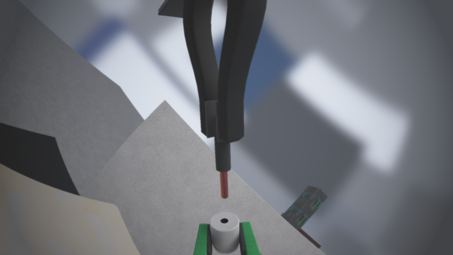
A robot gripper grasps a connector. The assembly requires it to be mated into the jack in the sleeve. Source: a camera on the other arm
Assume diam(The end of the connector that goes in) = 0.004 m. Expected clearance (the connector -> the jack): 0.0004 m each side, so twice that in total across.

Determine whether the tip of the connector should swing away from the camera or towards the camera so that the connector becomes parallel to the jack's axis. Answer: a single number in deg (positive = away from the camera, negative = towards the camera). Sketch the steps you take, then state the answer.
Tip at (224, 197)
30 mm back along its center line: (222, 146)
If it were straight, that would be at (222, 146)
The difference has a component of 0.0 px towards the camera
At about 0.65 px/mm, that's 0.0 / 0.65 = 0.0 mm
Its back end leans asin(0.0 / 30) = 0° that way
Answer: 0
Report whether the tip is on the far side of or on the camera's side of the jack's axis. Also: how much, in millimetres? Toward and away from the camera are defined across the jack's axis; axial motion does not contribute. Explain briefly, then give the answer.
Tip at (224, 197), jack at (224, 220)
Gap along the axis ≈ 16.6 mm
Pushed straight in, it lands at (225, 218)
Its miss has a component of 1.9 px away from the camera
Scale that way ≈ 1.09 px/mm
Offset = 1.9 / 1.09 = 1.7 mm
Answer: far side, 1.7 mm
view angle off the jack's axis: 47°
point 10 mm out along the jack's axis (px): (223, 208)
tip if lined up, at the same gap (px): (223, 199)
